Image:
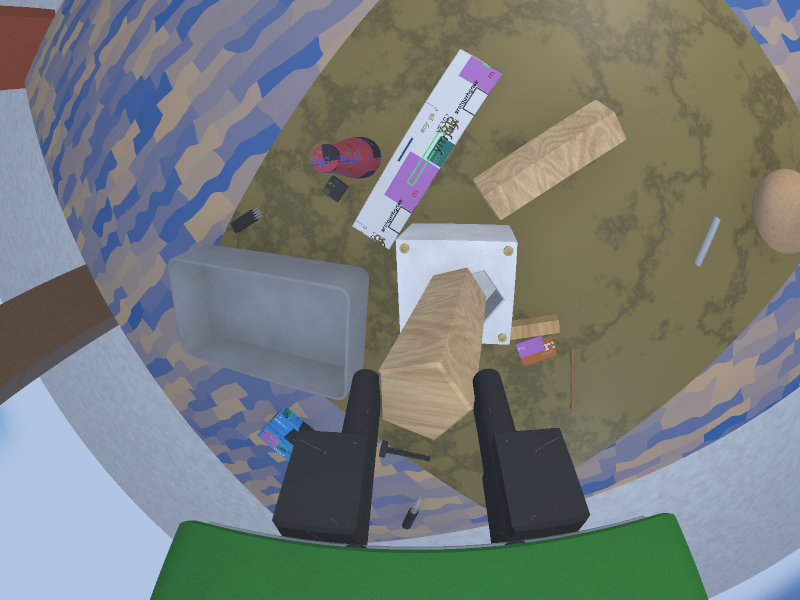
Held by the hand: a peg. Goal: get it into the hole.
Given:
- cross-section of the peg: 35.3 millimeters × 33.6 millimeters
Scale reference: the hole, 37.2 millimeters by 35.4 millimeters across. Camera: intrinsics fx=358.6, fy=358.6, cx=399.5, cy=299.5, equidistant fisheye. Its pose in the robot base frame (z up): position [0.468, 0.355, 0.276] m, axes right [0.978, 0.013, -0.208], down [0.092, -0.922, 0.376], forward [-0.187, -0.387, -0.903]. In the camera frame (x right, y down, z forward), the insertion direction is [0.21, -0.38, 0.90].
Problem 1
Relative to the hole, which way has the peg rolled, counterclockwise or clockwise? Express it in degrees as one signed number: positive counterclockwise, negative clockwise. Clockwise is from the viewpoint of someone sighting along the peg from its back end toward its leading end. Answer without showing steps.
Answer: -2
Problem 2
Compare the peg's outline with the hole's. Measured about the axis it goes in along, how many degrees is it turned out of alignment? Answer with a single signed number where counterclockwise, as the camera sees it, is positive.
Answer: -2 degrees
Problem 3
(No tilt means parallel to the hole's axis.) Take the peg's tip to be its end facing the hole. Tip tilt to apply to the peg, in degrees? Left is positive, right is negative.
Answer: +3°
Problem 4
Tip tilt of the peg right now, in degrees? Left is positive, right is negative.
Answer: -3°
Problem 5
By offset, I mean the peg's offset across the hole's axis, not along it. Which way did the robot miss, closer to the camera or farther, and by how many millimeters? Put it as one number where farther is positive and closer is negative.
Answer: -5.7 mm
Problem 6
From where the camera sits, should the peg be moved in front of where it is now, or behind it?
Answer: behind
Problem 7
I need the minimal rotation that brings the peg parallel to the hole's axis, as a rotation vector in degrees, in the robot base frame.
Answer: [1, 3, 0]
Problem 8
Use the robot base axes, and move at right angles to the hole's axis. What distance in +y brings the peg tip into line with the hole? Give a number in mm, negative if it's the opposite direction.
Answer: -6.0
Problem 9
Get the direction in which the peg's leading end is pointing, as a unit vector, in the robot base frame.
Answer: [0.05, -0.01, -1.00]
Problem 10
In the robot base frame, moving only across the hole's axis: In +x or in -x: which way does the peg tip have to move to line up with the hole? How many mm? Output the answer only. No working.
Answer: +x, 10.7 mm
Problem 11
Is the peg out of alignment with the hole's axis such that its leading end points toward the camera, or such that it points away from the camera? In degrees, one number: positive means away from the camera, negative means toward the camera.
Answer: +1
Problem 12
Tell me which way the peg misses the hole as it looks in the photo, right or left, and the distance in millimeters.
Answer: Left, 10.8 millimeters
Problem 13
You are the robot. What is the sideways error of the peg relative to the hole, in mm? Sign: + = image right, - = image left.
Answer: -10.8 mm
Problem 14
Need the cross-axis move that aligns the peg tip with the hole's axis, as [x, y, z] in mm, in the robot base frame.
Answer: [10.7, -6.0, 0.0]
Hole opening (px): (473, 298)
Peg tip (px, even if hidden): (456, 293)
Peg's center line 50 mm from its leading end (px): (445, 328)
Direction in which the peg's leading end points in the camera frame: [0.25, -0.36, 0.90]
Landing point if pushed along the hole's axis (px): (457, 288)
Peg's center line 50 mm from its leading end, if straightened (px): (450, 329)
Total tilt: 3 degrees
